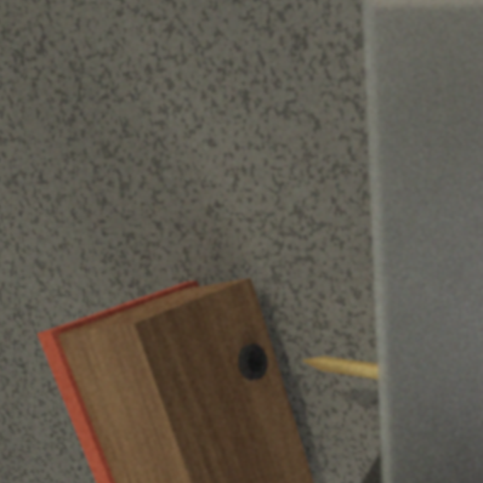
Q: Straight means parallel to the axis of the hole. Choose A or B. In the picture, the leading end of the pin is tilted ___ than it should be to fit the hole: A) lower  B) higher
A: B
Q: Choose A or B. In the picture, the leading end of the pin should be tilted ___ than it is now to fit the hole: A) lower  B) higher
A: A
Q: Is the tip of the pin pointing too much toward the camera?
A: Yes
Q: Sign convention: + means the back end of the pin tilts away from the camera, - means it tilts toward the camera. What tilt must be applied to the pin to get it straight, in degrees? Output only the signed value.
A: -4
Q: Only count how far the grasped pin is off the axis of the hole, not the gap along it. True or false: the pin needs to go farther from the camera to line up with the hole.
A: False
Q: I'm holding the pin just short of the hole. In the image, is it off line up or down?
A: down
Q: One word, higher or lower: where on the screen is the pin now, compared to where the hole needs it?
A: lower
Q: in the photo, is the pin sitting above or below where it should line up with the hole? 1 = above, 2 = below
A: 2
